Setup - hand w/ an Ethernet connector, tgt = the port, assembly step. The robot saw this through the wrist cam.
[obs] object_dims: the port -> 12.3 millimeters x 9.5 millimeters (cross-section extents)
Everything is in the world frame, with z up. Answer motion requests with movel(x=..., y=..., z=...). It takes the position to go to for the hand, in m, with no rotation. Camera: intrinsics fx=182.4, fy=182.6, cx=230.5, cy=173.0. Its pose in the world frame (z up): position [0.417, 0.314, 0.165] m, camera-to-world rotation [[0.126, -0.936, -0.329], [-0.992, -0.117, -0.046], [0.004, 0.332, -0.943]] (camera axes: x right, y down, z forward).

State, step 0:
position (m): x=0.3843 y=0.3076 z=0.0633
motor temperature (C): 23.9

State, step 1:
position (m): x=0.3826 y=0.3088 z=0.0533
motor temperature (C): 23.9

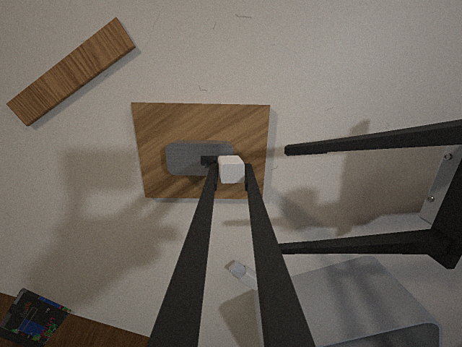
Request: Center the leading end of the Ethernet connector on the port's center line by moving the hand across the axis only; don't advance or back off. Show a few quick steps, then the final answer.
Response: Now at x=0.3826 y=0.3088 z=0.0533
Move by x=-0.0039 y=0.0145 z=0.0000
x: 0.3826 - 0.0039 = 0.3787
y: 0.3088 + 0.0145 = 0.3233
z: 0.0533 + 0.0000 = 0.0533
Answer: movel(x=0.3787, y=0.3233, z=0.0533)
